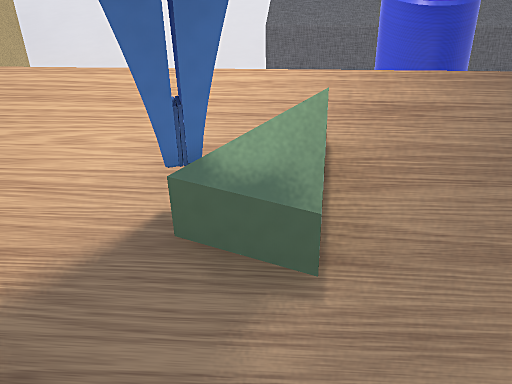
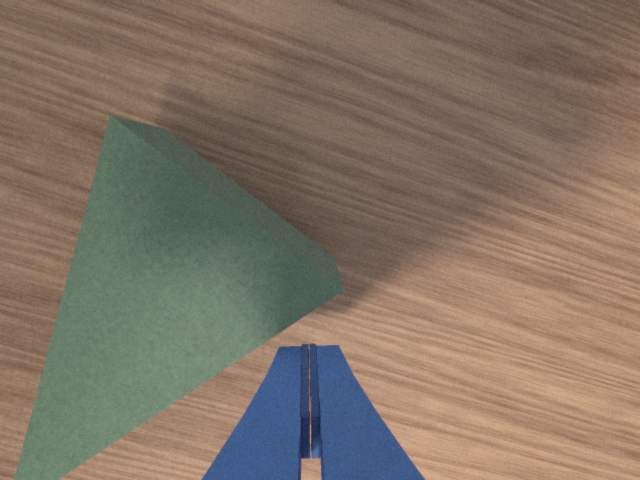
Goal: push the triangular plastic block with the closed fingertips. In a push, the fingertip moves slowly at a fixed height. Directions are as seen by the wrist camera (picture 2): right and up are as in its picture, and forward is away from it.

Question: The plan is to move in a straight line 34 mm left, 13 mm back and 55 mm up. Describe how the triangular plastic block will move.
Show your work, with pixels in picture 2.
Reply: The push goes from [309, 360] to [180, 170].
In picture 2, it goes mostly up.
The center of mass is at [171, 298]. Projected to the push's height, it's at [161, 309].
The push's line passes right of the center of mass.
Pushing up, right of the center of mass, turns it counterclockwise.
Answer: It slides, and turns counterclockwise by about 55° (seen from above).
